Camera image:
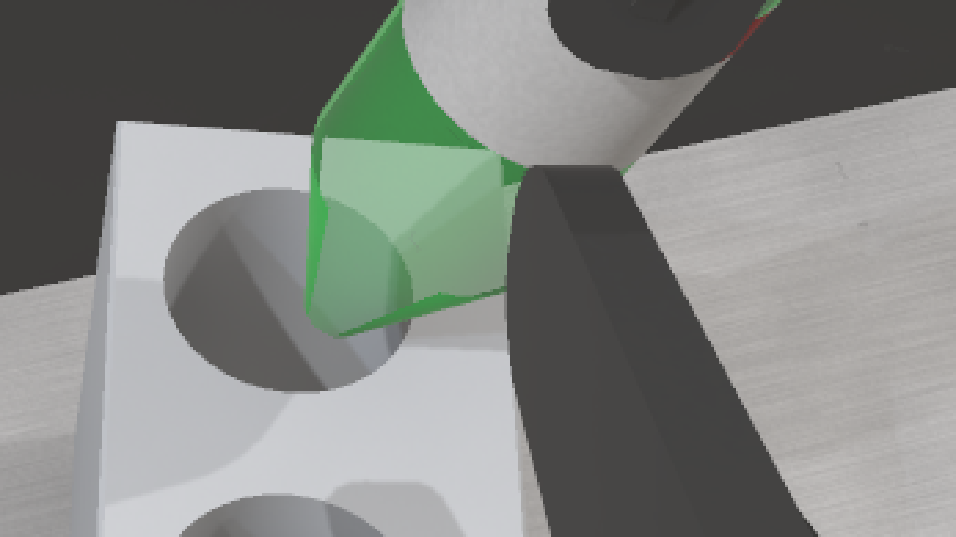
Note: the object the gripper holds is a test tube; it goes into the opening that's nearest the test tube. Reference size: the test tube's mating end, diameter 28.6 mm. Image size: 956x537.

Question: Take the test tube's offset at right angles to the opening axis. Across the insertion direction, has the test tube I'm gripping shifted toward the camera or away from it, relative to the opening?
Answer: It has shifted toward the camera.
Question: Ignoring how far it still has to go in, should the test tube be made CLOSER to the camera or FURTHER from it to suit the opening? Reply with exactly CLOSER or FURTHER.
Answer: FURTHER
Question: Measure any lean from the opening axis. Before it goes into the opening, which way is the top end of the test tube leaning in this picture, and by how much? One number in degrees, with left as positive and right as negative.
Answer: -15°
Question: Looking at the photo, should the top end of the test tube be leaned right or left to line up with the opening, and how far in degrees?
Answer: Left, 15°
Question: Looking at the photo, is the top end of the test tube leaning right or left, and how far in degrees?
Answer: Right, 15°
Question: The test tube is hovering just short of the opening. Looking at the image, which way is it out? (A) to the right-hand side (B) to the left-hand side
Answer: A
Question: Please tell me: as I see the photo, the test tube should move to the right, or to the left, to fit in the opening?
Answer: To the left
